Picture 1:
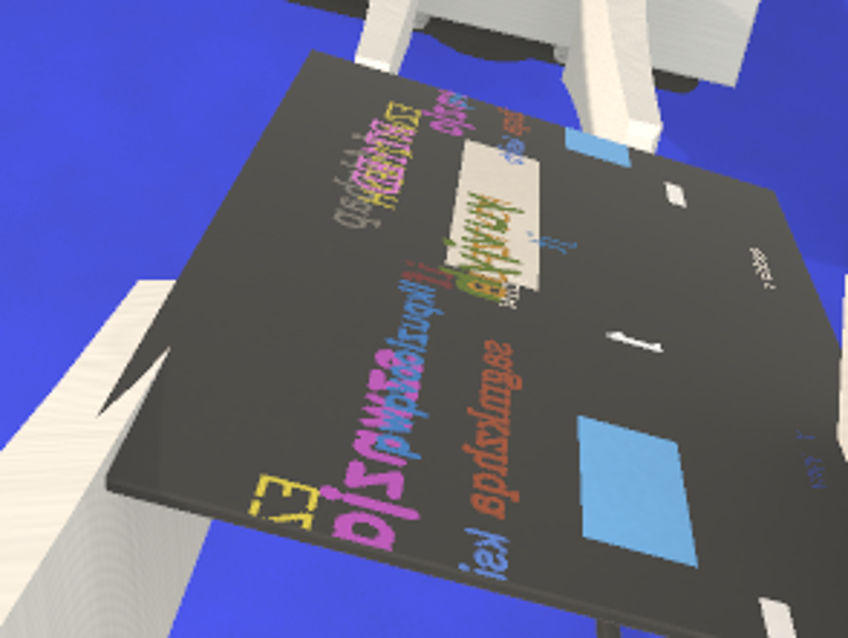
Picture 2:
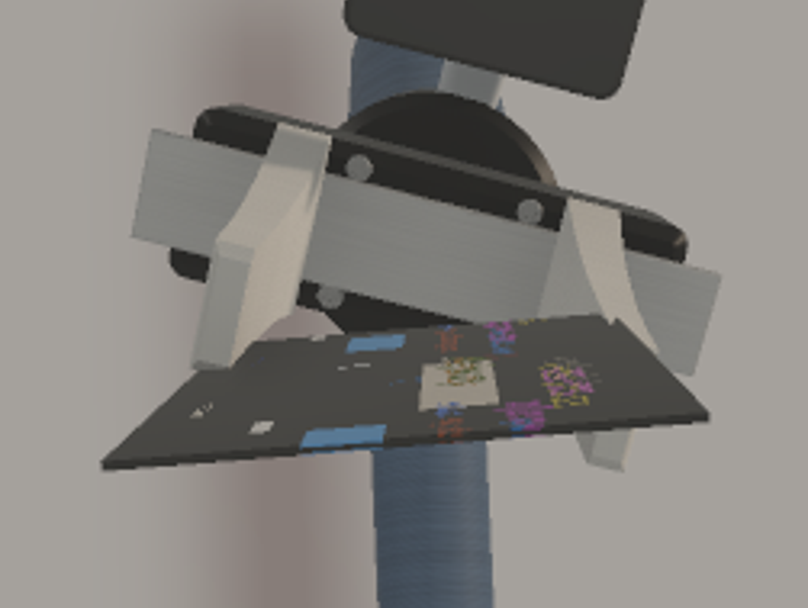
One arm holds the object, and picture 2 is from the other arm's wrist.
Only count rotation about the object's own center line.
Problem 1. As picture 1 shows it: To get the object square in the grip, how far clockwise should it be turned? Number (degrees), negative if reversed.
-19
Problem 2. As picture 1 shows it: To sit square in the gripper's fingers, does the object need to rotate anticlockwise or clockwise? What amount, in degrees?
anticlockwise, 19°
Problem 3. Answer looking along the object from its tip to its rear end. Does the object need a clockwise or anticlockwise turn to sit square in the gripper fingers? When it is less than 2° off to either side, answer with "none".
clockwise
